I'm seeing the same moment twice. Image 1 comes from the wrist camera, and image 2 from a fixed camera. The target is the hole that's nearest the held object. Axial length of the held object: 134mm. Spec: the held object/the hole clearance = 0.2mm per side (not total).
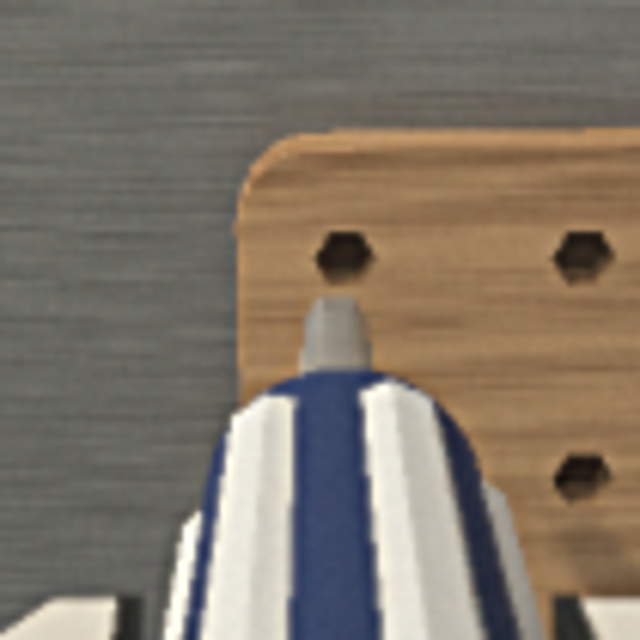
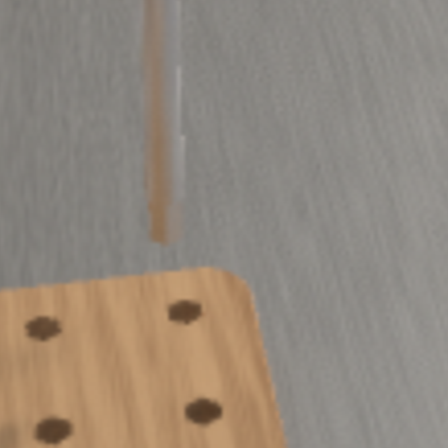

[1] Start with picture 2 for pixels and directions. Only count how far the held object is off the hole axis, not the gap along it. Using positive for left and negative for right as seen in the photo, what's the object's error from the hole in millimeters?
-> +2.6 mm
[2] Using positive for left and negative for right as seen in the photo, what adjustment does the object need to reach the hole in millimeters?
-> -2.6 mm
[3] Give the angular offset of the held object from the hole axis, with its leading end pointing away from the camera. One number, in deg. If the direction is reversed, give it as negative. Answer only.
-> +1
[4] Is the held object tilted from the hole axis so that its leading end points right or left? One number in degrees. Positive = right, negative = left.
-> -2
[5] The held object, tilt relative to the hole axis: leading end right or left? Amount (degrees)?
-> 2° left
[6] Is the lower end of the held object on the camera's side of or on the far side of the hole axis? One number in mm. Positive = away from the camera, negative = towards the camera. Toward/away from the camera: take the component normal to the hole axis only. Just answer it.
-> +0.9
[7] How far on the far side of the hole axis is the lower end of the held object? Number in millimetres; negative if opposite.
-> +0.9
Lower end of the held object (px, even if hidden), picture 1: (335, 321)
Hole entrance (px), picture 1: (345, 259)
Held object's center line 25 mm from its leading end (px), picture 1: (338, 378)
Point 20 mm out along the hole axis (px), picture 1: (344, 300)
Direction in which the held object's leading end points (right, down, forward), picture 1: [0.05, -0.13, 0.99]
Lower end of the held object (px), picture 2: (166, 234)
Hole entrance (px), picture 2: (184, 311)
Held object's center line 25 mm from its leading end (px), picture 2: (161, 131)
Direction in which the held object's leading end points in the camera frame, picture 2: [-0.05, 0.74, 0.67]
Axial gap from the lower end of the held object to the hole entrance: 19.3 mm
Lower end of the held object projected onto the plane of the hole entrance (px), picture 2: (171, 309)
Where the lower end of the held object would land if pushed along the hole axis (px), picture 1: (337, 279)
